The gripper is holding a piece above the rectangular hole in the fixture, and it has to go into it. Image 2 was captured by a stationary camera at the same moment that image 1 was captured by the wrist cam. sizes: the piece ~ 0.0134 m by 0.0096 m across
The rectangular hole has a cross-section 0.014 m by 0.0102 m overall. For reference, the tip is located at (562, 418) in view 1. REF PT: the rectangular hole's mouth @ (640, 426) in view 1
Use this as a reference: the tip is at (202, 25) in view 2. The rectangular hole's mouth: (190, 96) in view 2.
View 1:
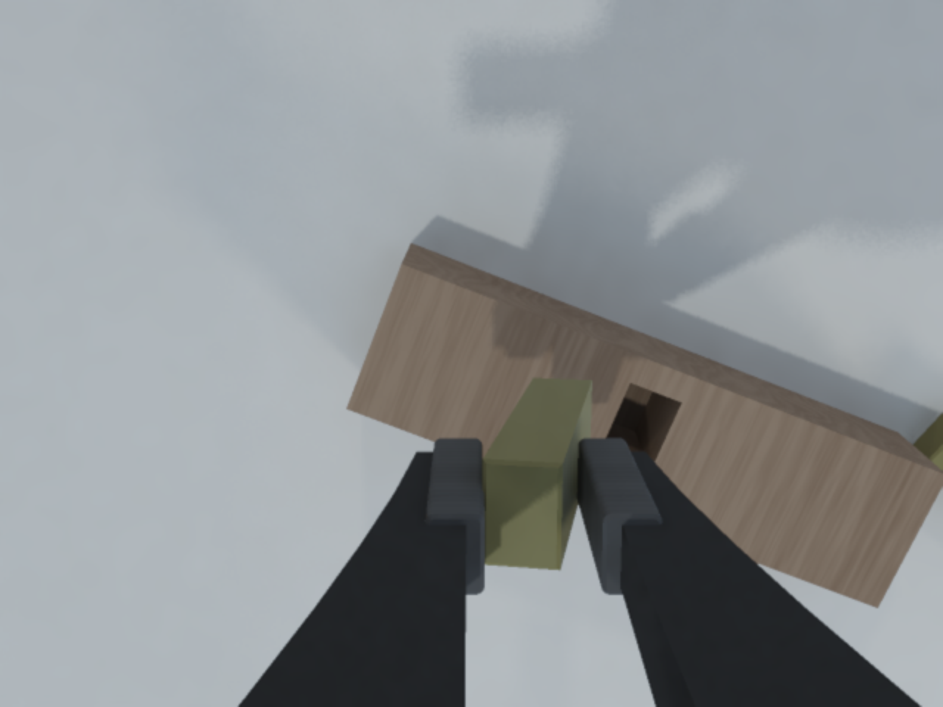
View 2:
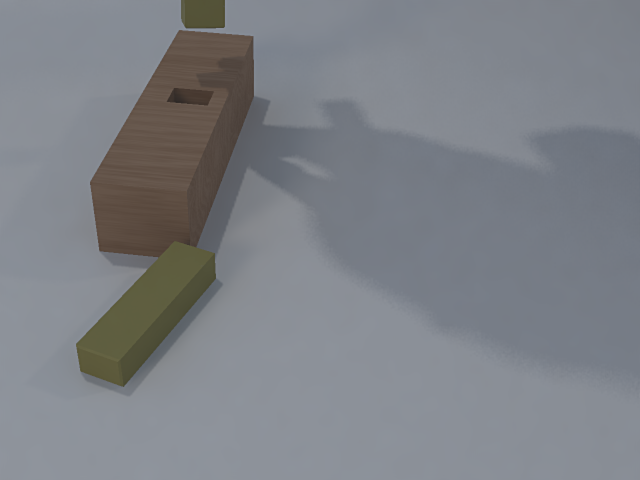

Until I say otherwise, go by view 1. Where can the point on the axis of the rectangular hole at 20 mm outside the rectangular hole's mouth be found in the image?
(657, 464)
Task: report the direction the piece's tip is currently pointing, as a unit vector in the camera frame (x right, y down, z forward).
[0.18, -0.17, 0.97]
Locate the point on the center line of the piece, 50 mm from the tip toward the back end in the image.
(521, 515)
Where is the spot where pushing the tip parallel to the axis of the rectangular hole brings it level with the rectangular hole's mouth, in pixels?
(555, 387)
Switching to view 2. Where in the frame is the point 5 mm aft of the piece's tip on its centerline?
(202, 10)
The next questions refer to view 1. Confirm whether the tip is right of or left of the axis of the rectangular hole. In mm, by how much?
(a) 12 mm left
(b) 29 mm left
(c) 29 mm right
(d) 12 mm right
a
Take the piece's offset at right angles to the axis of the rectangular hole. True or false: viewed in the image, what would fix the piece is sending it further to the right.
True
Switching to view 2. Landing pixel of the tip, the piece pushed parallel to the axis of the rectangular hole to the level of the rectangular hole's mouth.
(205, 73)
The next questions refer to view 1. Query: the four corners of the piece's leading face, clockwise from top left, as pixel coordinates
(536, 380), (589, 382), (587, 456), (535, 453)
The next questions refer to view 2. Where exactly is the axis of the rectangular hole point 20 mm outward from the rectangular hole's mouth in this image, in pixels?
(187, 41)
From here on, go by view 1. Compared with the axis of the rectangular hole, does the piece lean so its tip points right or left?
Right
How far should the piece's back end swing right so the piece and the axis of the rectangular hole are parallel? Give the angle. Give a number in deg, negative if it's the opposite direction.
+7.6
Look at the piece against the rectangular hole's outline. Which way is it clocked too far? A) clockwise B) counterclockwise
B
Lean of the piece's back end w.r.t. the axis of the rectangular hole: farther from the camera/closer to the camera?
Closer
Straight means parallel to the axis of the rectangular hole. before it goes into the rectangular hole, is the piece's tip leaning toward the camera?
no
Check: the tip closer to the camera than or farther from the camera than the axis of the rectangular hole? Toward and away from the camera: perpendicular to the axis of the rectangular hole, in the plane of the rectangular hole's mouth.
Closer
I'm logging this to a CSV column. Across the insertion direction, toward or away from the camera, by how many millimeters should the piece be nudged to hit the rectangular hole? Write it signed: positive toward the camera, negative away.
-12
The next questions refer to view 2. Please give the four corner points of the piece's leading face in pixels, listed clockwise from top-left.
(182, 22), (219, 21), (223, 28), (186, 28)
